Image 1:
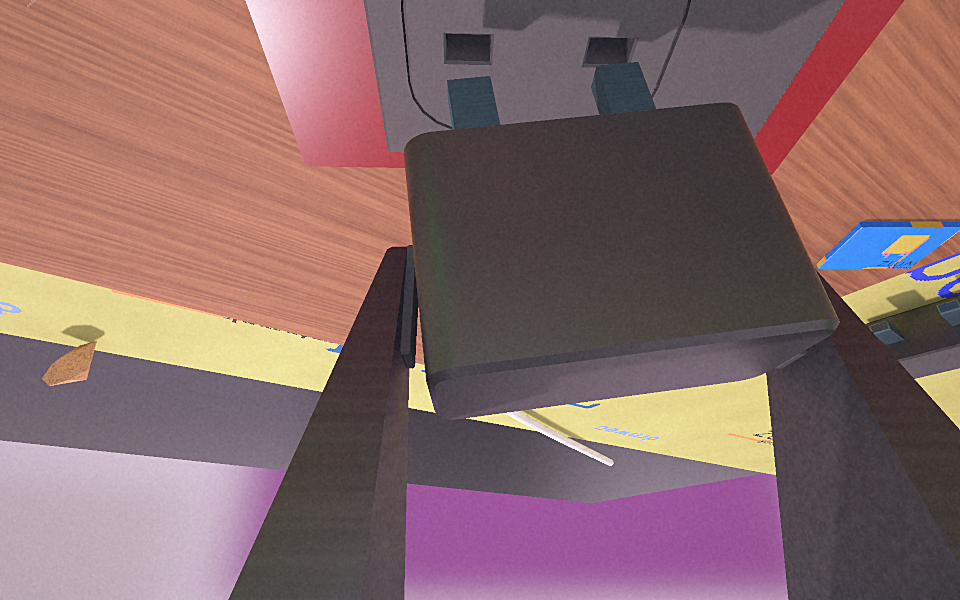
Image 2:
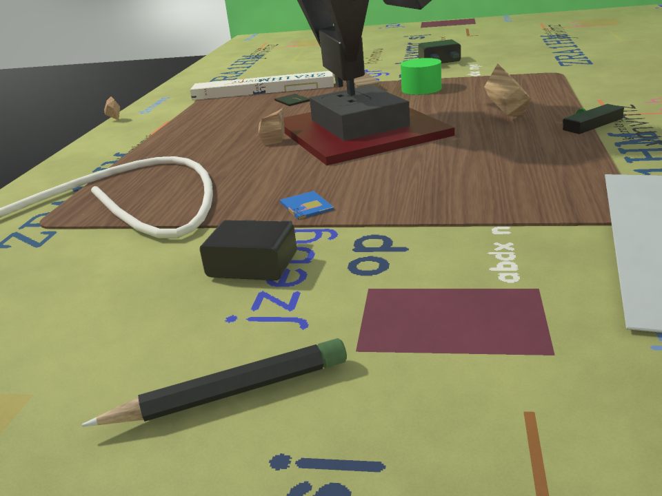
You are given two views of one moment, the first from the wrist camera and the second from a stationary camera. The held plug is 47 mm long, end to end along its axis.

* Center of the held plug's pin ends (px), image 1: (541,79)
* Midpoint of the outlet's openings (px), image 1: (539,51)
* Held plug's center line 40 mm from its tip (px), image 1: (606,325)
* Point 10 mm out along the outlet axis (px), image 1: (543,95)
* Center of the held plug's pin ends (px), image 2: (345,90)
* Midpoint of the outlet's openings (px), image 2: (346,98)
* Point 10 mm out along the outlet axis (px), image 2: (344,86)
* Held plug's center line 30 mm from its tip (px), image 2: (341,54)
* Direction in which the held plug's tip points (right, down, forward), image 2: [0.10, 0.80, 0.59]
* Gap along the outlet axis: 6.7 mm
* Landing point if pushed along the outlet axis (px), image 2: (346,98)
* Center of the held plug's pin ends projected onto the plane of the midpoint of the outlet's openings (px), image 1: (538,50)

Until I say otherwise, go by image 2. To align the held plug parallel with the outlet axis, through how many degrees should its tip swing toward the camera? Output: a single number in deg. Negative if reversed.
9

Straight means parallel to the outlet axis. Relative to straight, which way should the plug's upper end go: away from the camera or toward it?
Its upper end should go away from the camera.

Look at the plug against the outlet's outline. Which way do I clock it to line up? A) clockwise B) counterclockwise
A

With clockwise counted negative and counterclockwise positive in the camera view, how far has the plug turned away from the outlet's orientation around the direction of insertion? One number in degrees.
+2°
